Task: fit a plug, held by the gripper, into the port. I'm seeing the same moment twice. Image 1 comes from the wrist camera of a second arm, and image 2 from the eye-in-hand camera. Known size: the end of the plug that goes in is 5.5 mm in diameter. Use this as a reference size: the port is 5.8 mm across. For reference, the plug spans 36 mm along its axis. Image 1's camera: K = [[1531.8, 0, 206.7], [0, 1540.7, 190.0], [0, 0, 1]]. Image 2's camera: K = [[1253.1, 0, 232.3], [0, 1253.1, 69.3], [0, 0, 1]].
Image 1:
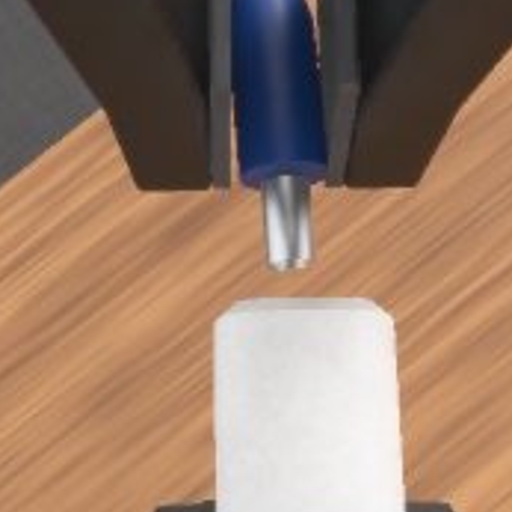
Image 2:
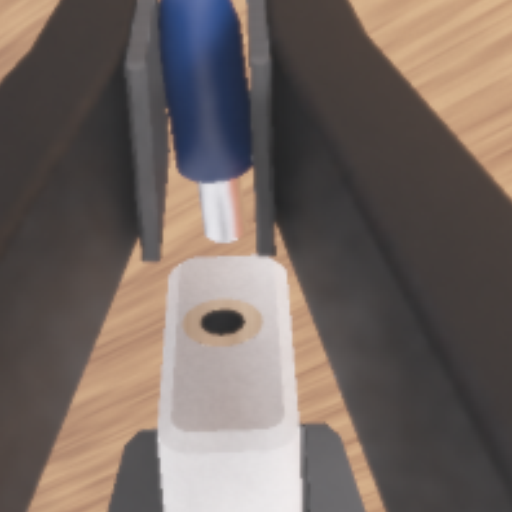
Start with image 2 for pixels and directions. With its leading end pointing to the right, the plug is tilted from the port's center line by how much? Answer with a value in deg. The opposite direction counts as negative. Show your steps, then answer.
Leading end at (226, 234)
30 mm back along its center line: (197, 22)
If it were straight, that would be at (214, 15)
The difference has a component of 17.3 px to the left
At about 8.51 px/mm, that's 17.3 / 8.51 = 2.0 mm
Its tail end leans asin(2.0 / 30) = 4° that way, so its leading end points to the right
Answer: +4

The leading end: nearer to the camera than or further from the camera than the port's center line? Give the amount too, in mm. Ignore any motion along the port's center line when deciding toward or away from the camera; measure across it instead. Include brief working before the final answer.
Image 2: leading end at (226, 234), port at (222, 322)
Image 1: leading end at (294, 273), port at (289, 360)
Let g be the gap along the axis, d the offset away from image 2's camera, and s the offset to the right in image 2
s ≈ 1.0 mm
In image 2 it looks 11.0 mm out along the axis: 0.82 g + 0.58 d = 11.0
In image 1 it looks 9.3 mm out along the axis: 0.96 g - 0.27 d - 0.02 s = 9.3
Solving: g = 10.8 mm, d = 3.7 mm
Answer: further, 3.7 mm

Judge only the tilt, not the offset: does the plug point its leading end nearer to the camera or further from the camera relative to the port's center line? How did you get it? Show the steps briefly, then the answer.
Leading end at (226, 234)
30 mm back along its center line: (197, 22)
If it were straight, that would be at (214, 15)
The difference has a component of 5.2 px nearer to the camera
At about 3.13 px/mm, that's 5.2 / 3.13 = 1.7 mm
Its tail end leans asin(1.7 / 30) = 3° that way, so its leading end points further from the camera
Answer: further

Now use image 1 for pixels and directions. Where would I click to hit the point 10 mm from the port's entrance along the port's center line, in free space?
(286, 268)

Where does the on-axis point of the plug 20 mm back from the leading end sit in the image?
(277, 100)

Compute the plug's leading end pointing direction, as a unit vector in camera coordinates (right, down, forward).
[0.08, 0.94, -0.32]

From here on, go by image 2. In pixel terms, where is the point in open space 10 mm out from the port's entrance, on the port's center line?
(219, 255)

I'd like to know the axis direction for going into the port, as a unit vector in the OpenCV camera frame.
[0.04, 0.91, 0.41]

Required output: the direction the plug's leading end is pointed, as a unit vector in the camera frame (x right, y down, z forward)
[0.11, 0.88, 0.46]

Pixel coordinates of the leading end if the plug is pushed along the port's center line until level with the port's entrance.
(229, 304)

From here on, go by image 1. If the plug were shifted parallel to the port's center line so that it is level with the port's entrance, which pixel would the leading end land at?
(297, 370)

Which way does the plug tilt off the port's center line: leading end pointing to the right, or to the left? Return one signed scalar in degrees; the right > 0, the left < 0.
+4

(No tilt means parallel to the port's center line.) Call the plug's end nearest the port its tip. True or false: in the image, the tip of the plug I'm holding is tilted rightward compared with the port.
True
